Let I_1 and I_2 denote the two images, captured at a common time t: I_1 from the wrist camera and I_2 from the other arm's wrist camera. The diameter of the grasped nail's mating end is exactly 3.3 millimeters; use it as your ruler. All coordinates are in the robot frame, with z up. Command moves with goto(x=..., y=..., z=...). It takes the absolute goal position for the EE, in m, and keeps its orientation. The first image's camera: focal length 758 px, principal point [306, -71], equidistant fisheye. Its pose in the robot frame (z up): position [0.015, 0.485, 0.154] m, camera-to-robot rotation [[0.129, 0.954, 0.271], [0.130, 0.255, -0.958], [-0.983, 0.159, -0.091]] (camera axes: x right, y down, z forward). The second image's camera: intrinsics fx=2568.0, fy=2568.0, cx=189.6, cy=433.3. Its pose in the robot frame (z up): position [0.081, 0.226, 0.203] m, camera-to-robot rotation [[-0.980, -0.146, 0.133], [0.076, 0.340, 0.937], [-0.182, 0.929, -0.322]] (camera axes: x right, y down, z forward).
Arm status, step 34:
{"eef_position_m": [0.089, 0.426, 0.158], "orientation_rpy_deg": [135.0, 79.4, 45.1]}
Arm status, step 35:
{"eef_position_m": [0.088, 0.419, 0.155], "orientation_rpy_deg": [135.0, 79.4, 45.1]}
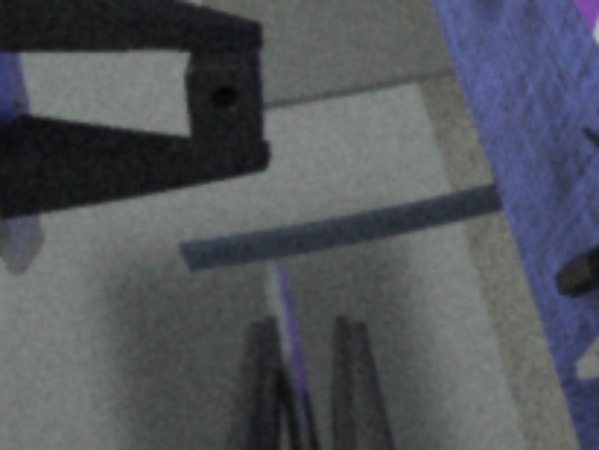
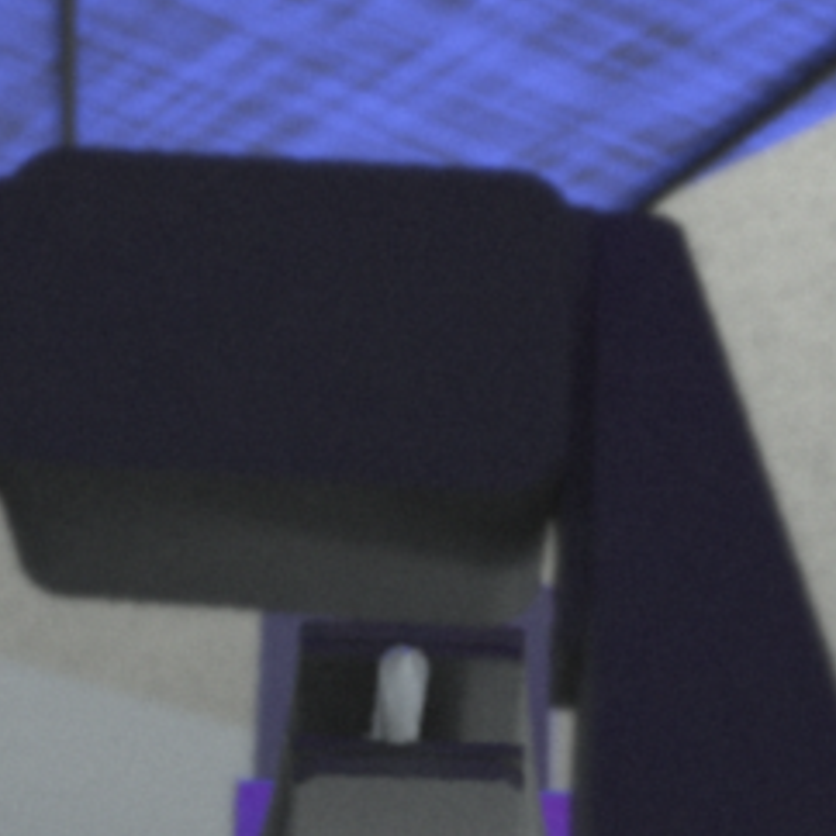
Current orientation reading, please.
[135.0, 79.4, 45.1]
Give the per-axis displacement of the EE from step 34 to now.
[-0.001, -0.007, -0.003]
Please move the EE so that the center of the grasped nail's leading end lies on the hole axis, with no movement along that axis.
goto(x=0.088, y=0.418, z=0.165)
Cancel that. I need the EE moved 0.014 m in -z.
goto(x=0.088, y=0.419, z=0.141)
